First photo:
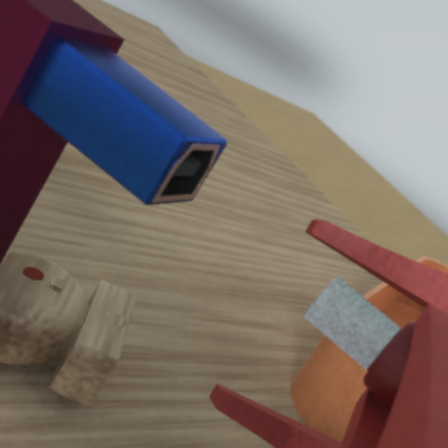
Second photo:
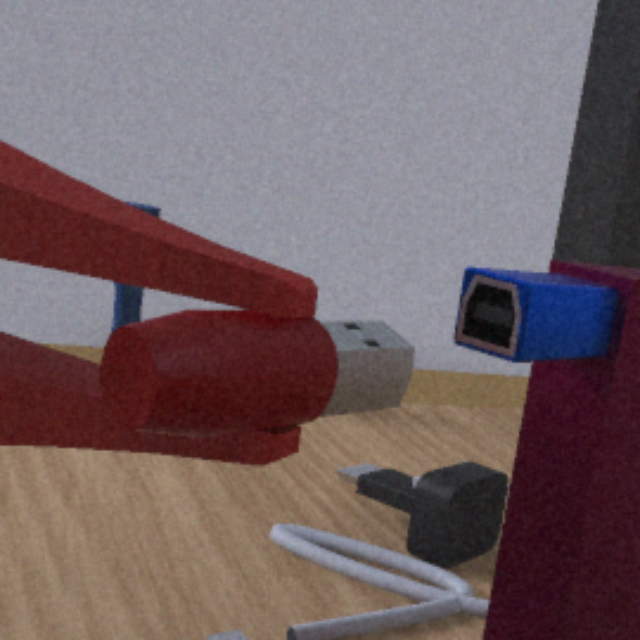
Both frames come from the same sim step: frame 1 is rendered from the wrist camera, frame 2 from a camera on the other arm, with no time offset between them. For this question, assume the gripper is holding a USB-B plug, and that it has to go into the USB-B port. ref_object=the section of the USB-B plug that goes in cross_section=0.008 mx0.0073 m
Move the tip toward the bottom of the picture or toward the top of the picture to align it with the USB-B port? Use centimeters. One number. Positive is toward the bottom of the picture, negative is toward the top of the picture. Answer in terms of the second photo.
-0.56

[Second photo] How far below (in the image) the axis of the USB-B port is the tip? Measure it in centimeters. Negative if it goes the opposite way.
0.56

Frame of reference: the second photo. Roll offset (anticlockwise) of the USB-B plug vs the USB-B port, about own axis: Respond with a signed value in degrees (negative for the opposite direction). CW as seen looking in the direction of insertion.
-18.2

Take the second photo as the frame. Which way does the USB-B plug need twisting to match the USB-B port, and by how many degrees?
Counterclockwise, 18.2°

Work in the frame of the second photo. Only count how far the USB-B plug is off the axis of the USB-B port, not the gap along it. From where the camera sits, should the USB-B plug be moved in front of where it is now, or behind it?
behind

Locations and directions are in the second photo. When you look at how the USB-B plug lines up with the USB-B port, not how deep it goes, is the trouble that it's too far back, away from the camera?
No

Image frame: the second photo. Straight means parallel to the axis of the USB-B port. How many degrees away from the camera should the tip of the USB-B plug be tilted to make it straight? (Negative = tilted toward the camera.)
1.9°

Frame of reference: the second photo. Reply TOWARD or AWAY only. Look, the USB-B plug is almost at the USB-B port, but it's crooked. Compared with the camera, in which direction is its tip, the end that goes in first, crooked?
TOWARD
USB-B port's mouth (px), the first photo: (189, 172)
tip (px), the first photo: (324, 297)
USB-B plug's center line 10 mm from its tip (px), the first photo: (376, 341)
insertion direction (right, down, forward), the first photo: [-0.79, -0.60, 0.16]
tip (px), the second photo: (389, 361)
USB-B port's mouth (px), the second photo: (490, 314)
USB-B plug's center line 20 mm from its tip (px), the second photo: (235, 371)
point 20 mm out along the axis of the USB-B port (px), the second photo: (388, 313)
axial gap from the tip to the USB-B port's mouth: 2.50 cm
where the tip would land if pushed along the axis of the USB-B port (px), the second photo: (517, 354)
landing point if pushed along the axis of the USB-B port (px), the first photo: (196, 195)
